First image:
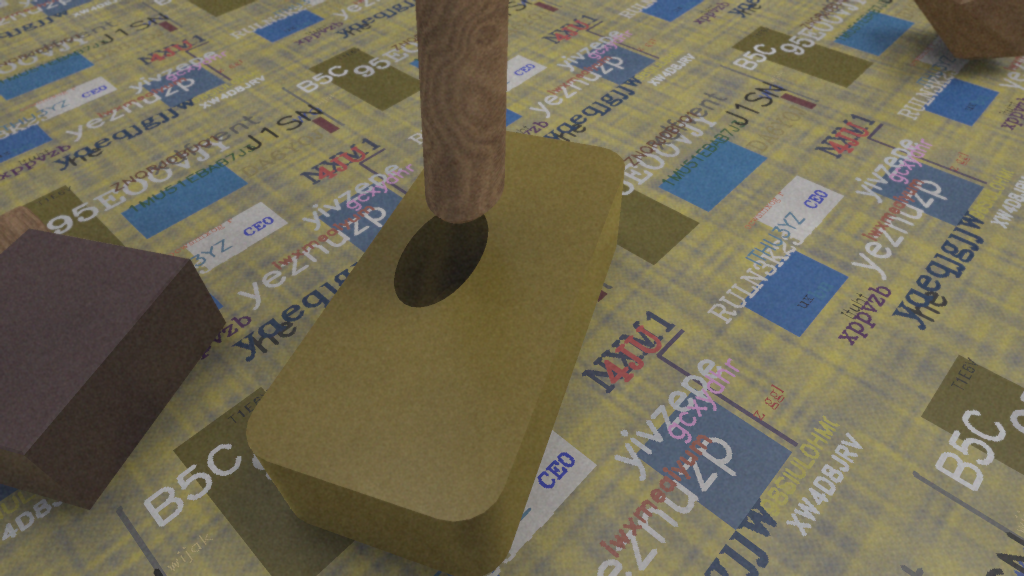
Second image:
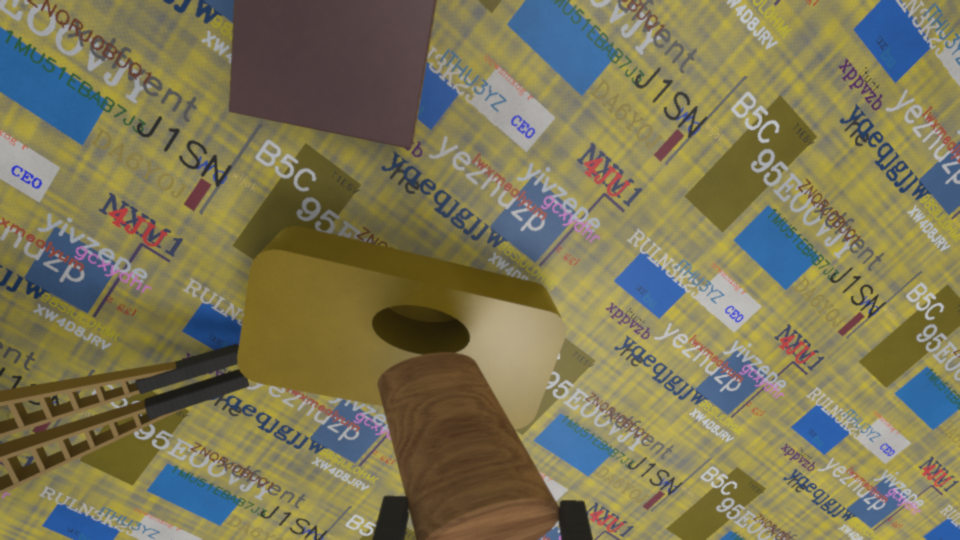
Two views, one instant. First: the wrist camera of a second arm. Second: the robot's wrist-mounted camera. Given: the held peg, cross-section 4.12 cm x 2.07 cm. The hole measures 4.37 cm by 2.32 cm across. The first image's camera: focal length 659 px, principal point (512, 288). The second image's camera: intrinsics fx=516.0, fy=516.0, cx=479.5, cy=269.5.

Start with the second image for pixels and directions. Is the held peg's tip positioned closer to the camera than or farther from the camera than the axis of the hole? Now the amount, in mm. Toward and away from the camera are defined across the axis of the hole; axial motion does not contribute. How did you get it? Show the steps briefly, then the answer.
The second image: tip at (428, 374), hole at (421, 330)
The first image: tip at (465, 189), hole at (442, 252)
Let g be the gap along the axis, d the offset away from the second image's camera, and s the offset to the right in the second image
s ≈ 3.3 mm
In the second image it looks 17.2 mm out along the axis: 0.46 g + 0.89 d - 0.01 s = 17.2
In the first image it looks 15.9 mm out along the axis: 0.72 g - 0.21 d + 0.66 s = 15.9
Solving: g = 21.5 mm, d = 8.3 mm
Final answer: 8.3 mm farther
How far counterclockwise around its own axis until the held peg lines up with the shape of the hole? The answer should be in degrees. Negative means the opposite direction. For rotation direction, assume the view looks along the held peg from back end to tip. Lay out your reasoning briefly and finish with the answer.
Across its tip, its midline runs from (381, 382) to (473, 366)
Matched to the hole, that would run from (382, 371) to (471, 376)
So it's rolled about 15° counterclockwise
Final answer: -15
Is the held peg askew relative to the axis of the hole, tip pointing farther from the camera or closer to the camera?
closer
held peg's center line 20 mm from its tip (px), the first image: (464, 117)
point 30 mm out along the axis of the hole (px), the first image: (429, 170)
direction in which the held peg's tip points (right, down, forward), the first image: [-0.03, 0.83, 0.56]
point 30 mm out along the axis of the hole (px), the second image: (420, 367)
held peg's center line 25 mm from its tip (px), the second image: (444, 412)
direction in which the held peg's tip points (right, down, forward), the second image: [-0.32, -0.39, 0.87]
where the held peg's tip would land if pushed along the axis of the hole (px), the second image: (428, 347)
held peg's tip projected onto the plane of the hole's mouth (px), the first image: (472, 246)
